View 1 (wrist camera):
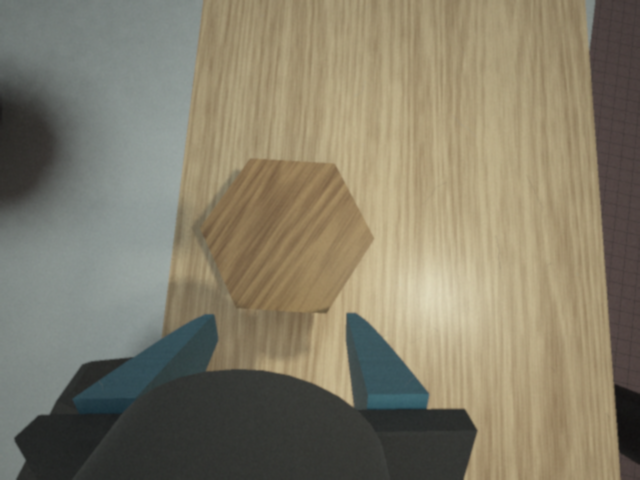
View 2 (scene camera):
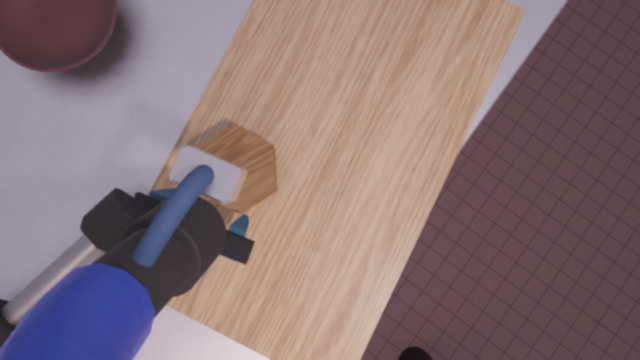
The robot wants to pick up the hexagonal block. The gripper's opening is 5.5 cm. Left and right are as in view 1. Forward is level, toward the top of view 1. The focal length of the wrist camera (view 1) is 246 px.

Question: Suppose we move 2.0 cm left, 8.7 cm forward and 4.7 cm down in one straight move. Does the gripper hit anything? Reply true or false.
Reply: true
